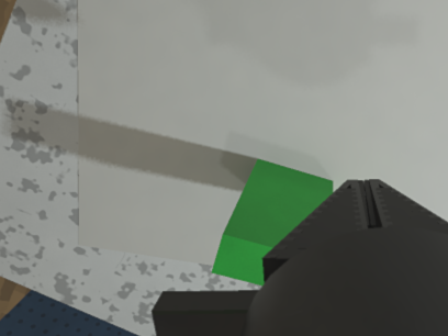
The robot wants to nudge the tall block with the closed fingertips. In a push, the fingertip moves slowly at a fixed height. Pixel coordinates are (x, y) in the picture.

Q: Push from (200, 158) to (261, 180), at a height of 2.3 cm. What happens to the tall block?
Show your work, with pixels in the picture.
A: In the picture, it goes mostly right.
The center of mass is at (283, 218). Projected to the push's height, it's at (286, 204).
The push's line passes above the center of mass.
Pushing right, above the center of mass, turns it clockwise.
Answer: It slides, and turns clockwise by about 30° (seen from above).
